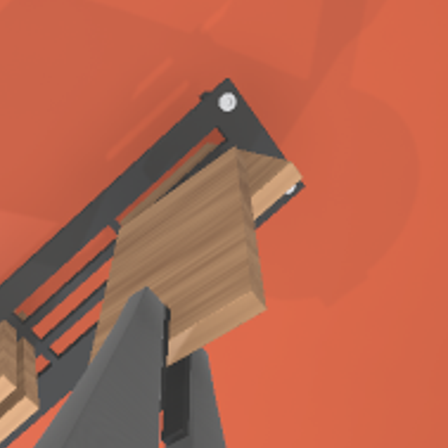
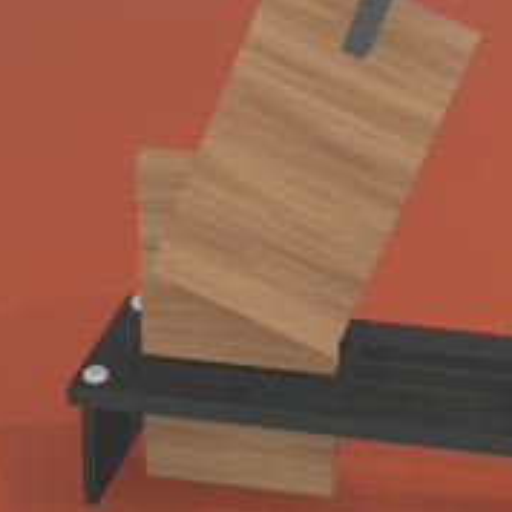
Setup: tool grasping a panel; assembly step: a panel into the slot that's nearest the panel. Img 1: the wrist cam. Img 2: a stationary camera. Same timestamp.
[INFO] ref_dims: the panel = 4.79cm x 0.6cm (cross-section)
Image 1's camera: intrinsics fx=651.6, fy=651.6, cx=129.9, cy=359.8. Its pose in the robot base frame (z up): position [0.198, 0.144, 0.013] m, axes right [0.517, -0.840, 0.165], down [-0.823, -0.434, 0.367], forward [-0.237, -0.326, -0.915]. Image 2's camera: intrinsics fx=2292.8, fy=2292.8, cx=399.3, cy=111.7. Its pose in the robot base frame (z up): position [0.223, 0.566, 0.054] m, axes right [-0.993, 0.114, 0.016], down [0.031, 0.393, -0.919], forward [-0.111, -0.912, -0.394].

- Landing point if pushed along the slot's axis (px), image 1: (168, 189)
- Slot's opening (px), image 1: (171, 179)
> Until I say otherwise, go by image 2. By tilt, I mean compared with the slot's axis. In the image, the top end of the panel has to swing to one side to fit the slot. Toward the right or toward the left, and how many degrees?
Toward the left, 21°
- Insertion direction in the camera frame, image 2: [-0.02, 0.92, 0.39]
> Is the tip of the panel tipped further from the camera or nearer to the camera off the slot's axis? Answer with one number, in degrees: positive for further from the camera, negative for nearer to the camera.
3
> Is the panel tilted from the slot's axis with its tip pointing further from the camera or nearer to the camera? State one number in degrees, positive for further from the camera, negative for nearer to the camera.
3
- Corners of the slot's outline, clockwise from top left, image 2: (136, 359), (331, 381), (325, 395), (128, 372)
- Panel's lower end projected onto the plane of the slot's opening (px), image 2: (243, 375)
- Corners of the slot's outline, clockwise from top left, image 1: (115, 218), (218, 125), (228, 140), (126, 232)
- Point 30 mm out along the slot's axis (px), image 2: (228, 265)
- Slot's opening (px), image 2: (229, 377)
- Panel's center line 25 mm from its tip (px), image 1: (177, 229)
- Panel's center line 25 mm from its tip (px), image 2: (280, 223)
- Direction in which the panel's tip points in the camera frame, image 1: [0.09, -0.61, 0.79]
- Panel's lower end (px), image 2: (243, 309)
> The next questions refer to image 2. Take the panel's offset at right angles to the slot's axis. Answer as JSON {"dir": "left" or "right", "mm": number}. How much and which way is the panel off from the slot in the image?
{"dir": "right", "mm": 3.4}
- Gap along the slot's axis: 17.8 mm
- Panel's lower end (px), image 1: (179, 196)
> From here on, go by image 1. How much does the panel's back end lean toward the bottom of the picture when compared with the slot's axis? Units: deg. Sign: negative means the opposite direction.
16
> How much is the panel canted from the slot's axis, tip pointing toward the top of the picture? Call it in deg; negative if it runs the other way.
16
